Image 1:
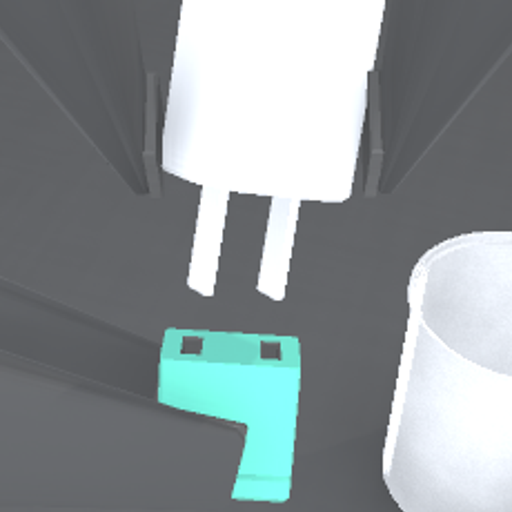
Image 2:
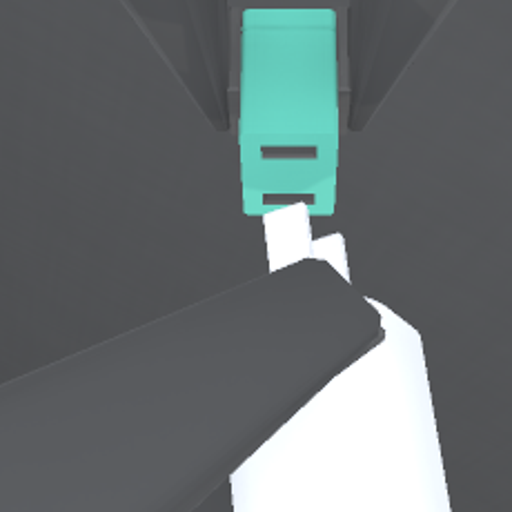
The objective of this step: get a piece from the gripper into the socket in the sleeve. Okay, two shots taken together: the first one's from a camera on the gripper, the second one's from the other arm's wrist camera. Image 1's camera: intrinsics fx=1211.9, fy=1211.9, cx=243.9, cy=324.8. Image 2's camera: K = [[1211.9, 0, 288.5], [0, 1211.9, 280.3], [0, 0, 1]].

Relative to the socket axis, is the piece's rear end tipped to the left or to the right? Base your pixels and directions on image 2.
Right

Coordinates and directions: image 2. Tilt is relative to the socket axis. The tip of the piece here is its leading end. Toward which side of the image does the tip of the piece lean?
Left
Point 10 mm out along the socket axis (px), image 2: [288, 233]
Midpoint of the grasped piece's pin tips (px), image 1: [235, 293]
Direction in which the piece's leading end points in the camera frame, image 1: [-0.16, 0.96, 0.22]
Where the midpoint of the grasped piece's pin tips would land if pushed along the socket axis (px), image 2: [303, 176]

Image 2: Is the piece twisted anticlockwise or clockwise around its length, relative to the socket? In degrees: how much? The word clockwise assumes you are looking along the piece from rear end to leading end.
Anticlockwise, 27°

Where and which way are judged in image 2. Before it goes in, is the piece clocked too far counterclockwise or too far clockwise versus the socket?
counterclockwise
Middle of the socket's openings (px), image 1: [231, 347]

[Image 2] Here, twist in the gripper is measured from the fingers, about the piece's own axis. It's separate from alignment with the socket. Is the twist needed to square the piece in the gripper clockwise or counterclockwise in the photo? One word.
clockwise
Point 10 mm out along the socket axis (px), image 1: [235, 288]
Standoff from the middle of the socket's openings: 8.4 mm

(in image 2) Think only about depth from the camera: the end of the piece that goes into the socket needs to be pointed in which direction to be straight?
Away from the camera

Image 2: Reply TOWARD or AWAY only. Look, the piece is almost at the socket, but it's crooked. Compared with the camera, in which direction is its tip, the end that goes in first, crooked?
TOWARD
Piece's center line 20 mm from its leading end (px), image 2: [321, 350]
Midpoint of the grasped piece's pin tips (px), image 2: [304, 224]
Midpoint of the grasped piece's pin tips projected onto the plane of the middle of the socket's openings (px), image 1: [231, 342]
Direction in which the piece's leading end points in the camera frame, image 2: [-0.12, -0.91, 0.39]
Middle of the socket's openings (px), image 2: [288, 176]
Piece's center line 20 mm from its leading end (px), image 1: [255, 170]
